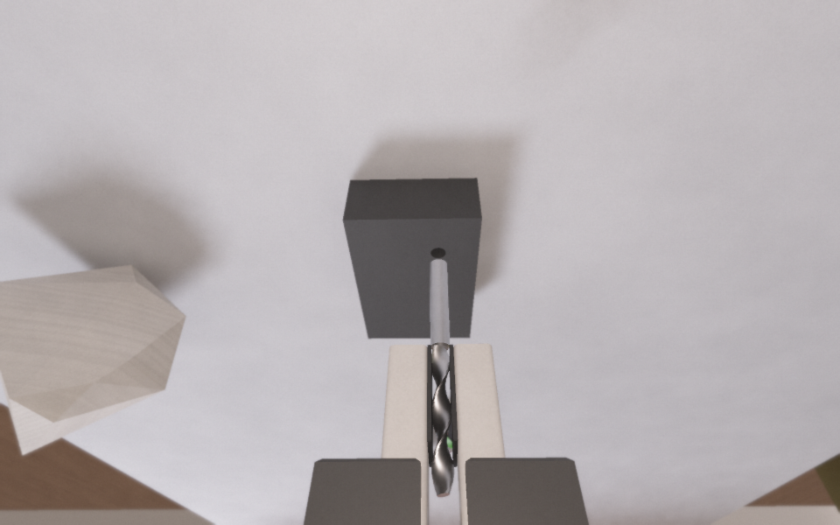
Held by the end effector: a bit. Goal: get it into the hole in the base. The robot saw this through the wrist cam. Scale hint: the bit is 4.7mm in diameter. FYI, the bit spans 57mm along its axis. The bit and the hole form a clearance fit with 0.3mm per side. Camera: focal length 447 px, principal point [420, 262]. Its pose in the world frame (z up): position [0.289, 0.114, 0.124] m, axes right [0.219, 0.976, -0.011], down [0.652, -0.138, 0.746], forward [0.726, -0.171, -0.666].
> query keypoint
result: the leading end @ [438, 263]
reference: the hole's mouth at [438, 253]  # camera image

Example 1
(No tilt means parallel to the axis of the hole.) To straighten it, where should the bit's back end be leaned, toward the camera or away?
It should be leaned toward the camera.
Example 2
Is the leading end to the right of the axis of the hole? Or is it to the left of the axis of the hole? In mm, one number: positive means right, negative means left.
0.0
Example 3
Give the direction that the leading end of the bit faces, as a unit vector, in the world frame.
[-0.07, 0.01, -1.00]
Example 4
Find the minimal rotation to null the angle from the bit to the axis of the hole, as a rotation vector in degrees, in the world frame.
[-1, -4, 0]
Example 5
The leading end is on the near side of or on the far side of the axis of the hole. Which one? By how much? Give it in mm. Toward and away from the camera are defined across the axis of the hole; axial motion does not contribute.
20.4 mm to the near side
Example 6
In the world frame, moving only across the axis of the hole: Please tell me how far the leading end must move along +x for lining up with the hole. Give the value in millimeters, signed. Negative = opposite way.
20.1
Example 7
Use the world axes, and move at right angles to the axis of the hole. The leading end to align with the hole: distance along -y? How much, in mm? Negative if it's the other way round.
3.5
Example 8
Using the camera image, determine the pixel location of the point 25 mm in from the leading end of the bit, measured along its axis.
[440, 346]
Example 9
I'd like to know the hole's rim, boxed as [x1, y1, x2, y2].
[430, 247, 445, 258]
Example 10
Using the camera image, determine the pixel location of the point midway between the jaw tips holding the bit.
[440, 360]
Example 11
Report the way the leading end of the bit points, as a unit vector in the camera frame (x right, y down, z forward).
[0.01, -0.79, 0.61]
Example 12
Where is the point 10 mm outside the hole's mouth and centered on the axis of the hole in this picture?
[438, 275]
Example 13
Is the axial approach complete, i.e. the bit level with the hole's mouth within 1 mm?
No
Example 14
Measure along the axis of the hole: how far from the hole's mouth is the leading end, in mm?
22.7 mm
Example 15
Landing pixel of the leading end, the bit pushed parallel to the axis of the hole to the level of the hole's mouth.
[437, 207]
